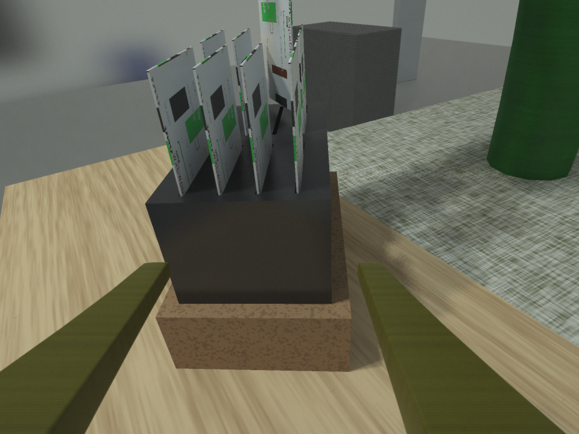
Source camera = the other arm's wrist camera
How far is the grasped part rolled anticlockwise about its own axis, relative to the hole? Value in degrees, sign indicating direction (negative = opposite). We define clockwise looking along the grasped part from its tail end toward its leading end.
27
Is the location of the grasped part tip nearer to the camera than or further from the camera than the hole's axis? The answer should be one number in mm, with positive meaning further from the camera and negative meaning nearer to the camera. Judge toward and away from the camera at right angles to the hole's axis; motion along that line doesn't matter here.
17
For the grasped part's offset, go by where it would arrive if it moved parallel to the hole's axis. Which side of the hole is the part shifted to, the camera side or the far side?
The far side, 17 mm.
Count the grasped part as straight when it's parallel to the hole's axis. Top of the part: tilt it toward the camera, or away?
Toward
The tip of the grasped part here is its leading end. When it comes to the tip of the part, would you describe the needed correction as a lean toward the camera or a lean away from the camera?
Away
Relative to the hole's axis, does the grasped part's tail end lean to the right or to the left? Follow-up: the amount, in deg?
Right, 2 degrees
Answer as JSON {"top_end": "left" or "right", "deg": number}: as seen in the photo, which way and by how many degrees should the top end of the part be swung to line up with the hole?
{"top_end": "left", "deg": 2}
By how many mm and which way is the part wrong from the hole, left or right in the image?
1 mm right
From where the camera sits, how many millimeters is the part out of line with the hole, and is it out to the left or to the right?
1 mm, to the right
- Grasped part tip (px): (279, 103)
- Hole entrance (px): (278, 119)
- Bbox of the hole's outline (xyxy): [272, 106, 283, 134]
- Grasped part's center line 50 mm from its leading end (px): (274, 20)
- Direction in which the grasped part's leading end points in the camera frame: [0.04, 0.85, 0.53]
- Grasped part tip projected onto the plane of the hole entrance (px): (279, 111)
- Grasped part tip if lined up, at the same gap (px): (277, 110)
